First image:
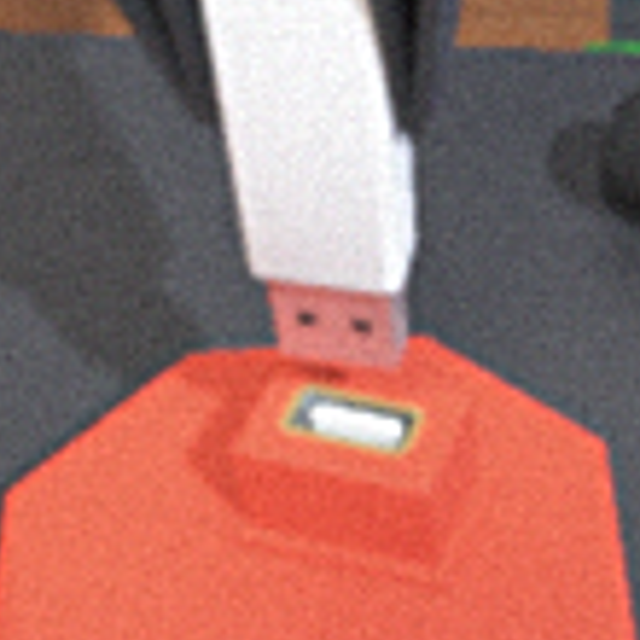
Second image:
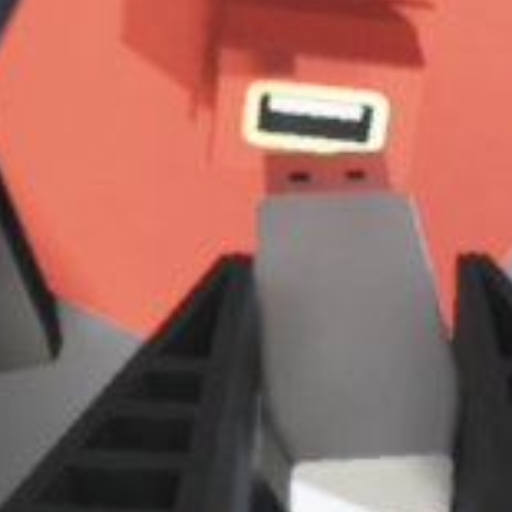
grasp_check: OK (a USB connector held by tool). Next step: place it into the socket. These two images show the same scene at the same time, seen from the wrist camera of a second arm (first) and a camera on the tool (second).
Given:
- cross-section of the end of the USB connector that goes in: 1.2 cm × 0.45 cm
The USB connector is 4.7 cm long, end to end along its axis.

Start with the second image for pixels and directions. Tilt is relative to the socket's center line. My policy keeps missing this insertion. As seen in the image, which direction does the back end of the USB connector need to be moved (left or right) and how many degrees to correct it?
Left, 3 degrees

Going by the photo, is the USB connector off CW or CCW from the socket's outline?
It's off 8° CCW.

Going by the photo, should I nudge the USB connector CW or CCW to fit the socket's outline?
Nudge it 8° CW.

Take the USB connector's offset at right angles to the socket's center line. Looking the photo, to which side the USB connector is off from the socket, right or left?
Right
